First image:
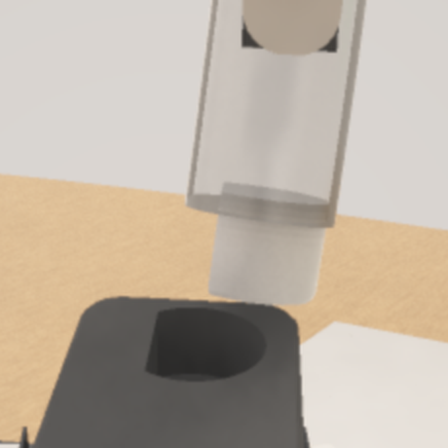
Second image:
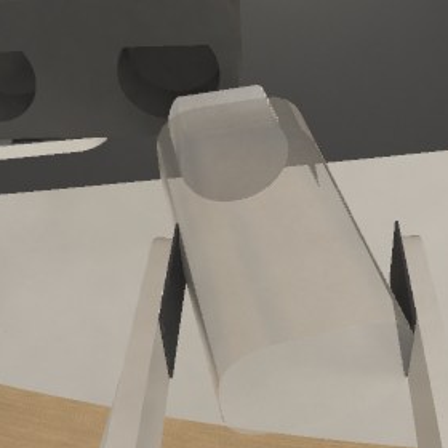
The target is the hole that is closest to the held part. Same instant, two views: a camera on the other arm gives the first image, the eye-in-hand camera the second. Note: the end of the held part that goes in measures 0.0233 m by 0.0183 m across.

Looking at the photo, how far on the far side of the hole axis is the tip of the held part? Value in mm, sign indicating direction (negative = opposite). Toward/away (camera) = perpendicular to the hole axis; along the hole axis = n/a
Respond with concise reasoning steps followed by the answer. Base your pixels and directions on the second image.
The second image: tip at [218, 114], hole at [167, 73]
The first image: tip at [247, 288], hole at [193, 341]
Let g be the gap along the axis, d the offset away from the second image's camera, and s the offset to the right in the second image
s ≈ 13.2 mm
In the second image it looks 5.6 mm out along the axis: 0.47 g + 0.88 d - 0.07 s = 5.6
In the first image it looks 9.3 mm out along the axis: 0.86 g - 0.16 d + 0.48 s = 9.3
Solving: g = 4.4 mm, d = 5.1 mm
So: 5.1

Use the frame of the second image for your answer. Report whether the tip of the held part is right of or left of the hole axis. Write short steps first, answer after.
Tip at [218, 114], hole at [167, 73]
Gap along the axis ≈ 4.4 mm
Pushed straight in, it lands at [219, 104]
Its miss has a component of 57.6 px right
Scale that way ≈ 4.35 px/mm
Offset = 57.6 / 4.35 = 13.2 mm
So: Right

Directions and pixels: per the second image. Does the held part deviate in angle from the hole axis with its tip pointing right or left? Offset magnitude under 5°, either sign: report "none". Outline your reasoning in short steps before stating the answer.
Tip at [218, 114]
50 mm back along its center line: [276, 272]
If it were straight, that would be at [197, 260]
The difference has a component of 81.2 px right
At about 5.71 px/mm, that's 81.2 / 5.71 = 14.2 mm
Its back end leans asin(14.2 / 50) = 16° that way, so its tip points left
So: Left

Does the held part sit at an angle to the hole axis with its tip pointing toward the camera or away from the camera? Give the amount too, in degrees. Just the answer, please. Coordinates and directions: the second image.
Toward, 1°
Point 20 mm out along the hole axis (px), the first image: [195, 229]
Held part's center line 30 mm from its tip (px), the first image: [272, 114]
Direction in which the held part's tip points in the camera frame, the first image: [-0.12, 0.96, 0.25]
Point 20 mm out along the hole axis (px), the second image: [154, 117]
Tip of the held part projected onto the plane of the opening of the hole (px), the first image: [246, 311]

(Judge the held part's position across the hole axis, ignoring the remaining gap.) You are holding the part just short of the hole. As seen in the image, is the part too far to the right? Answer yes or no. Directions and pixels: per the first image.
Yes

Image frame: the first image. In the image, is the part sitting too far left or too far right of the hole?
Right
